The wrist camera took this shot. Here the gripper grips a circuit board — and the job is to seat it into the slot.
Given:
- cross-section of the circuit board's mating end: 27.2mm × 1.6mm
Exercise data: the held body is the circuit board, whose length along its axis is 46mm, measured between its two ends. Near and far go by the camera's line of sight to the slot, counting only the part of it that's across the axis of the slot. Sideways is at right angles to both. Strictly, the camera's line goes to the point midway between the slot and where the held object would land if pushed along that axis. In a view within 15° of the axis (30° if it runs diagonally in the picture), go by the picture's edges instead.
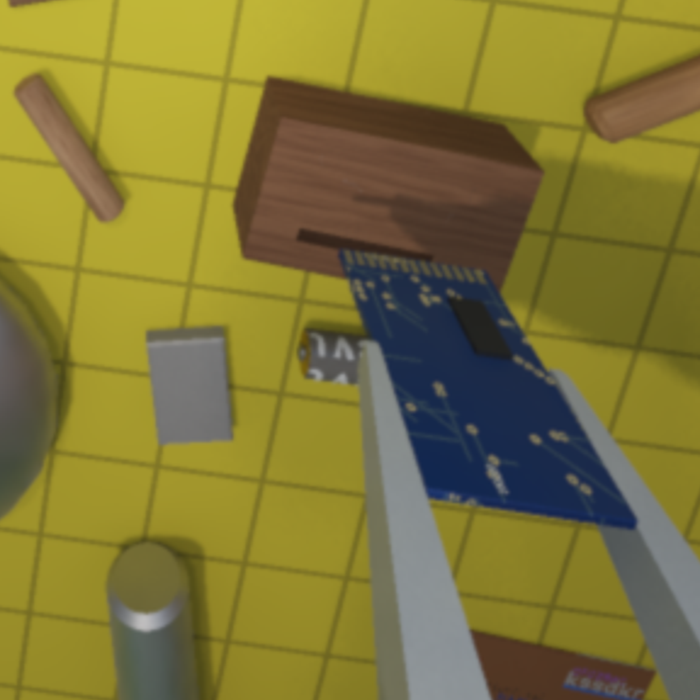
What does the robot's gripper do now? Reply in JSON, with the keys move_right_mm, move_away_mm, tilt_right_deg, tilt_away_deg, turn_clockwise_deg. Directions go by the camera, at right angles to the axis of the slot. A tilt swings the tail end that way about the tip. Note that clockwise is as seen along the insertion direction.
{"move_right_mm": -7.2, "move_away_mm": 7.9, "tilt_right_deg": 0, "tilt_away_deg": 0, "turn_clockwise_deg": 3}
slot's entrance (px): (364, 248)
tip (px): (411, 262)
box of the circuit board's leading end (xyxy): [337, 247, 485, 277]
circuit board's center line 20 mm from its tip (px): (453, 348)
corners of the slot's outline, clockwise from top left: (299, 227), (433, 255), (429, 268), (295, 240)
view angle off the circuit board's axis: 41°
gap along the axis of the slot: 17 mm
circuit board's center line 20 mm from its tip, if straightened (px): (453, 348)
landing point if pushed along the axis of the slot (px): (383, 204)
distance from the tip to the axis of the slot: 11 mm
